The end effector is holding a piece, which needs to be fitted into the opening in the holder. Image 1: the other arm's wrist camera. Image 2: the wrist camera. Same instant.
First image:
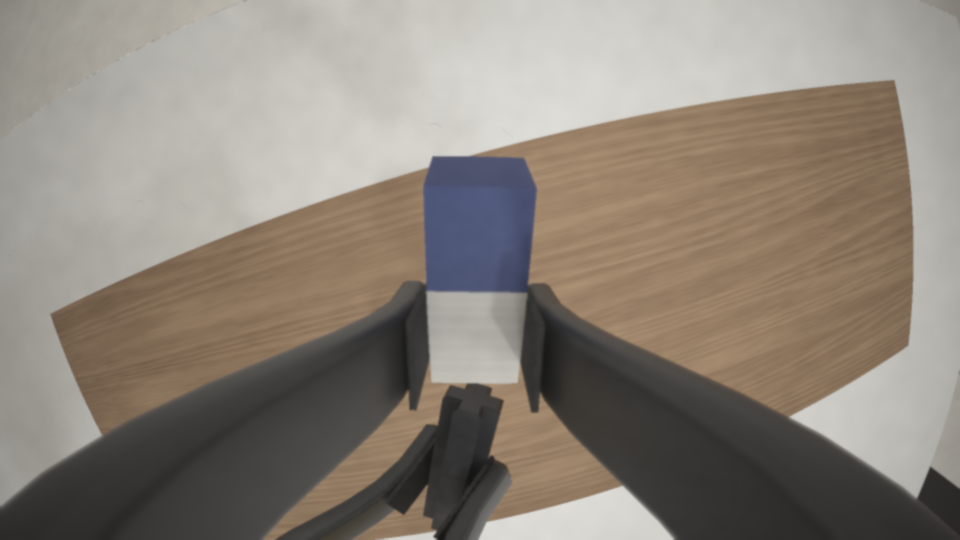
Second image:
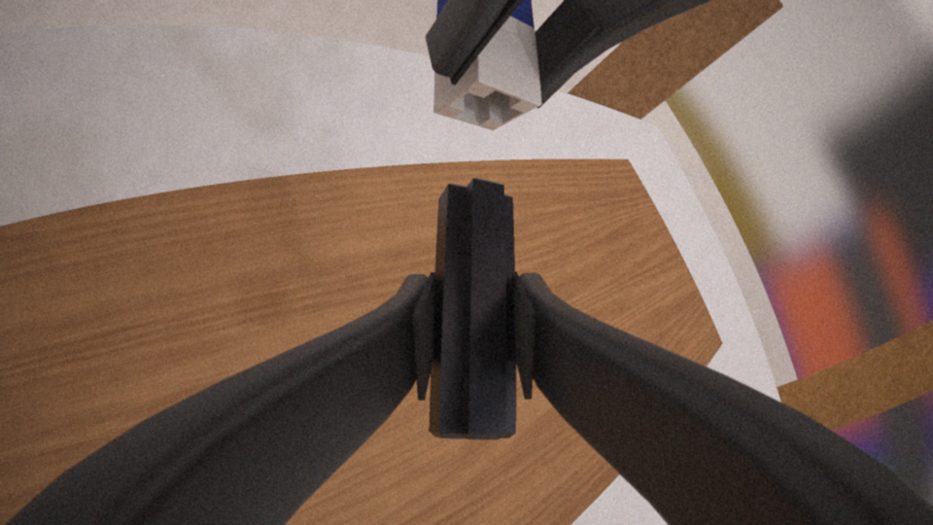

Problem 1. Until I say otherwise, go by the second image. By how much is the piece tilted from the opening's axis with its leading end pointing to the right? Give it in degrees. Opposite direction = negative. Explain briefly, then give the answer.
Leading end at (475, 194)
50 mm back along its center line: (472, 387)
If it were straight, that would be at (477, 385)
The difference has a component of 3.3 px to the left
At about 4.12 px/mm, that's 3.3 / 4.12 = 0.8 mm
Its back end leans asin(0.8 / 50) = 1° that way, so its leading end points to the right
So: 1
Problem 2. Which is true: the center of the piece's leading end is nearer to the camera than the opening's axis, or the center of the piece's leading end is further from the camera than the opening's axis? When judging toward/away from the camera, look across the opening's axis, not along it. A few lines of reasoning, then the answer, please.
The second image: leading end at (475, 194), opening at (486, 109)
The first image: leading end at (474, 397), opening at (474, 356)
Let g be the gap along the axis, d the offset away from the second image's camera, and s the offset to the right in the second image
s ≈ -3.4 mm
In the second image it looks 22.5 mm out along the axis: 0.88 g + 0.47 d + 0.01 s = 22.5
In the first image it looks 12.7 mm out along the axis: 0.75 g - 0.54 d + 0.39 s = 12.7
Solving: g = 22.7 mm, d = 5.5 mm
So: Further
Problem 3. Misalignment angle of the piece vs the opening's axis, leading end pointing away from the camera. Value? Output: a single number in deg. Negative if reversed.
13
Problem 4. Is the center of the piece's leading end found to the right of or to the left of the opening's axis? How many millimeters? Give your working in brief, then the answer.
Leading end at (475, 194), opening at (486, 109)
Gap along the axis ≈ 22.7 mm
Pushed straight in, it lands at (474, 118)
Its miss has a component of 12.3 px to the left
Scale that way ≈ 3.62 px/mm
Offset = 12.3 / 3.62 = 3.4 mm
So: Left, 3.4 mm
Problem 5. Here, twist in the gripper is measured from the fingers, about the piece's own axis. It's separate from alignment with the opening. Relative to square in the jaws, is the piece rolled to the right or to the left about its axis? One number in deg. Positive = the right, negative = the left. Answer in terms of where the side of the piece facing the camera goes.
21
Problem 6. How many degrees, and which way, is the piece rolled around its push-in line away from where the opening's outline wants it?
15° counterclockwise.
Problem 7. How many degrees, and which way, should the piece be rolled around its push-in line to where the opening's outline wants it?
15° clockwise.
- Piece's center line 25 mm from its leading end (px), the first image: (461, 453)
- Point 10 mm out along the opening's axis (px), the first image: (473, 382)
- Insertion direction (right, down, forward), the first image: [0.03, -0.86, -0.50]
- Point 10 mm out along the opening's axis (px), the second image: (487, 142)
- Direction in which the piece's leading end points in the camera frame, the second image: [0.02, -0.94, 0.35]
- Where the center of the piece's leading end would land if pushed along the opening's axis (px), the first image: (476, 340)
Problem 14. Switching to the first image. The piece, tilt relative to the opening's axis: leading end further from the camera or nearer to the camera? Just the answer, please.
Further
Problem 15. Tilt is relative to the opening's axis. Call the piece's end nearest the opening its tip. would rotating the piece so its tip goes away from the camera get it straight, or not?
no
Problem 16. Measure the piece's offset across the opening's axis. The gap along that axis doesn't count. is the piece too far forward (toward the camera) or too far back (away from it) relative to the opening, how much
too far back, 6.4 mm
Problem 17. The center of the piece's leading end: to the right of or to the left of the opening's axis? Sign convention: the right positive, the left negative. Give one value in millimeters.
0.4
